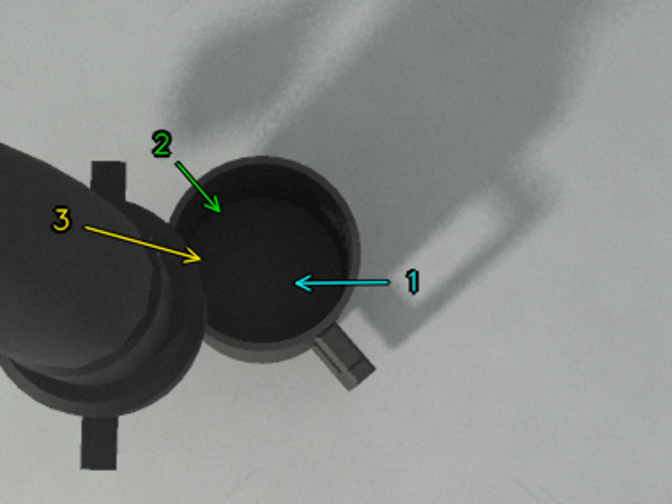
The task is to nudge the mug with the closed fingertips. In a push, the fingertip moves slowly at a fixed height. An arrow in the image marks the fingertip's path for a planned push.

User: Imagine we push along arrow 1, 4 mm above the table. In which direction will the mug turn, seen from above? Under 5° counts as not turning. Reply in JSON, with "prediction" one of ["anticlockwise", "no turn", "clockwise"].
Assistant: {"prediction": "no turn"}
